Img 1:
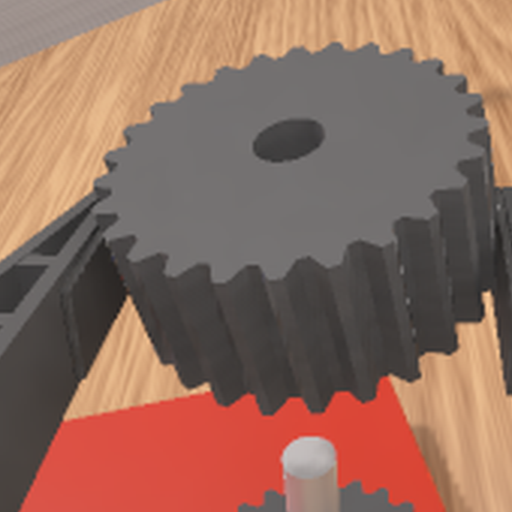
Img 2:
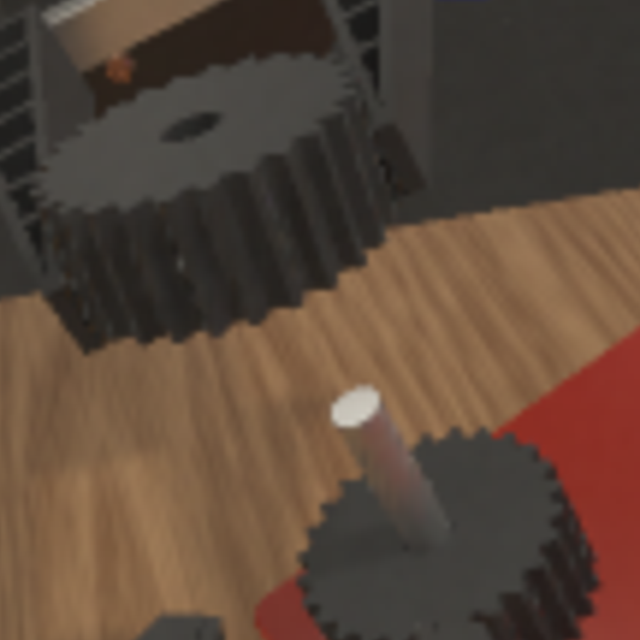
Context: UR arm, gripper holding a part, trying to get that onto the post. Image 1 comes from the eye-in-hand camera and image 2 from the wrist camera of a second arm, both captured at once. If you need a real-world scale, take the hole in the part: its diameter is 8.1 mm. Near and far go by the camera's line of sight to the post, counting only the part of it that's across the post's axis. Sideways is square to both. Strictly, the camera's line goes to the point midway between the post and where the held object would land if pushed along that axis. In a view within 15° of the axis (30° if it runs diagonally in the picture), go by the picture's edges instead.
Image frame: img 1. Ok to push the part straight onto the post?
No. Tilt the part's back end 9° right and 8° away from the camera, pivoting on its leading end. Shift the part 3.3 mm left. Then push it straight on.
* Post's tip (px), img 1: [309, 456]
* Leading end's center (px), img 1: [321, 263]
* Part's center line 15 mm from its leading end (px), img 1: [295, 164]
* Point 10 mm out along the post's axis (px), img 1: [304, 400]
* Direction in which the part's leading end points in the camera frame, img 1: [0.17, 0.83, 0.54]
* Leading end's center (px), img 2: [238, 253]
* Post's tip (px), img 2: [355, 407]
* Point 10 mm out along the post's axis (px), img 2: [326, 356]
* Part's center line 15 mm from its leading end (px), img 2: [200, 151]
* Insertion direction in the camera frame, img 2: [0.36, 0.65, 0.66]
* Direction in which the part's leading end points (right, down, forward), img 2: [0.27, 0.79, 0.55]
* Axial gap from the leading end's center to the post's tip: 31.2 mm
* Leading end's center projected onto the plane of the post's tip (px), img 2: [334, 417]
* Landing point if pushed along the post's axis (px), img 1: [333, 455]
